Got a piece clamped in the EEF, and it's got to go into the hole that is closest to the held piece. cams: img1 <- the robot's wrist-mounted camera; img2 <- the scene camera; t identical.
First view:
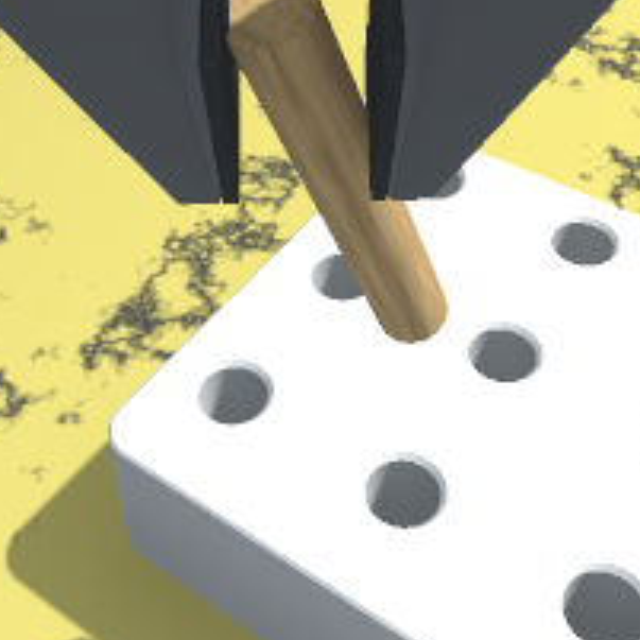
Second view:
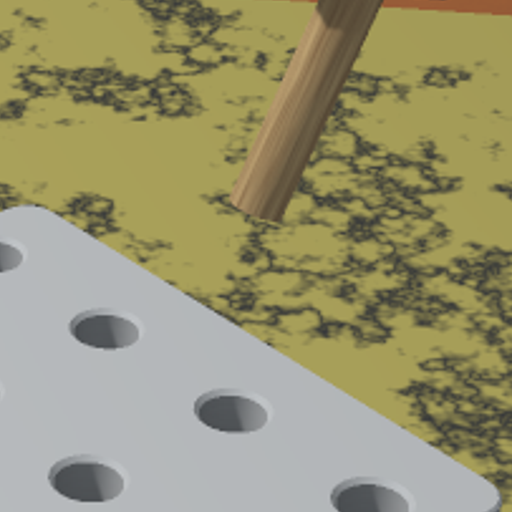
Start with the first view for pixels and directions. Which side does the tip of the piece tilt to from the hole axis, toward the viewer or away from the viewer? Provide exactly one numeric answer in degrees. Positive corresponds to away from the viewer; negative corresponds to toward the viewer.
17

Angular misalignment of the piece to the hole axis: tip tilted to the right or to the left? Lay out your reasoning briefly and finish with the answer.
Tip at (412, 310)
50 mm back along its center line: (314, 106)
If it were straight, that would be at (431, 17)
The difference has a component of 107.4 px to the left
At about 8.81 px/mm, that's 107.4 / 8.81 = 12.2 mm
Its back end leans asin(12.2 / 50) = 14° that way, so its tip points to the right
Final answer: right
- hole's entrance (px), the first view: (402, 489)
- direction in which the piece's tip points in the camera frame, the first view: [0.29, 0.58, 0.77]
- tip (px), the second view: (255, 208)
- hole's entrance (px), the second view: (233, 410)
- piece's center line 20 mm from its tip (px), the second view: (300, 110)
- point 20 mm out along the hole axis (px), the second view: (241, 324)
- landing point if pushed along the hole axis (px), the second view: (235, 408)
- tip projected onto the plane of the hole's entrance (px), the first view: (401, 493)

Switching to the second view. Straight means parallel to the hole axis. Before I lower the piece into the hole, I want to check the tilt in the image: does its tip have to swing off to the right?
Yes

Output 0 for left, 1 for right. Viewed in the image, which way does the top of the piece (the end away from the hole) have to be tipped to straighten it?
0
